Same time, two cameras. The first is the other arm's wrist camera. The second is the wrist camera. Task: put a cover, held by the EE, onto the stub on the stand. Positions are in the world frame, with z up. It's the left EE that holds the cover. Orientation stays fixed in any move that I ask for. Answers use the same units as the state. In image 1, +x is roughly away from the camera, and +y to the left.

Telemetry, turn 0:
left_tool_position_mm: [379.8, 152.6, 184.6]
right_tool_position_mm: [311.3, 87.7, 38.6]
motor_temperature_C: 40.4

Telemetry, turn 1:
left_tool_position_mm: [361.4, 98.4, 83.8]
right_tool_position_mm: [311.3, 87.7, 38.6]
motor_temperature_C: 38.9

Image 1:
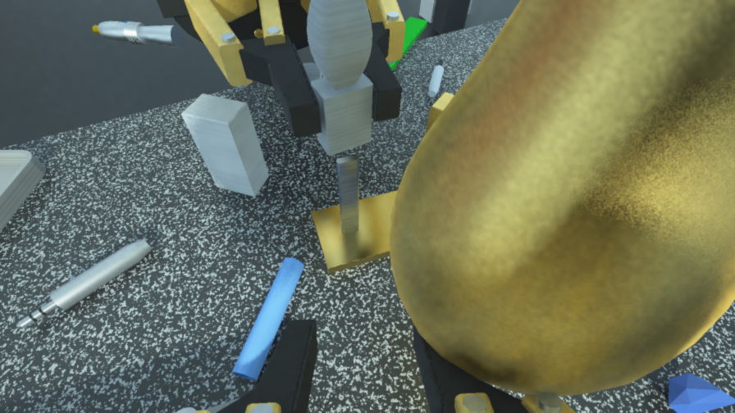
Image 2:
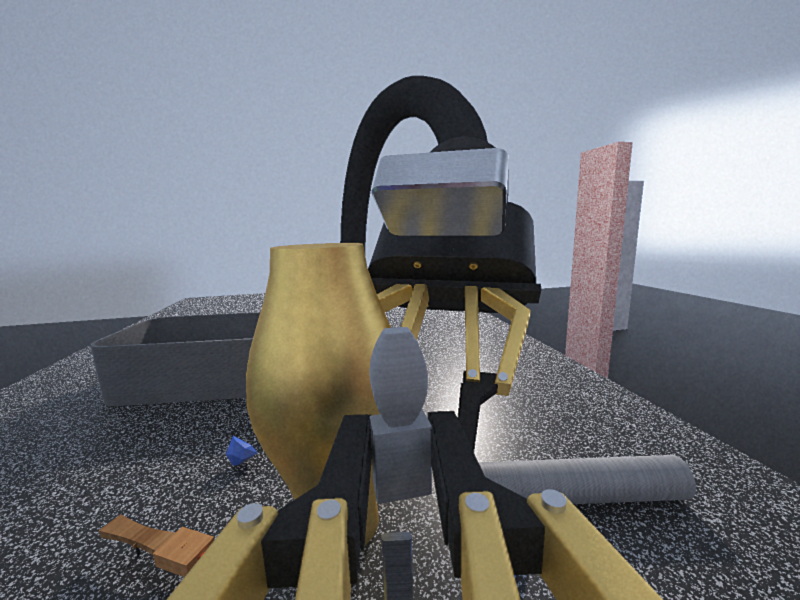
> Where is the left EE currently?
[361.4, 98.4, 83.8]

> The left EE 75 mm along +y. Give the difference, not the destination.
[0.0, 75.0, 0.0]

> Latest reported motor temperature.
38.9 C

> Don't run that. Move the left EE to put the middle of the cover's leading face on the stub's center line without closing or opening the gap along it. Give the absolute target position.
[366.0, 98.2, 83.8]
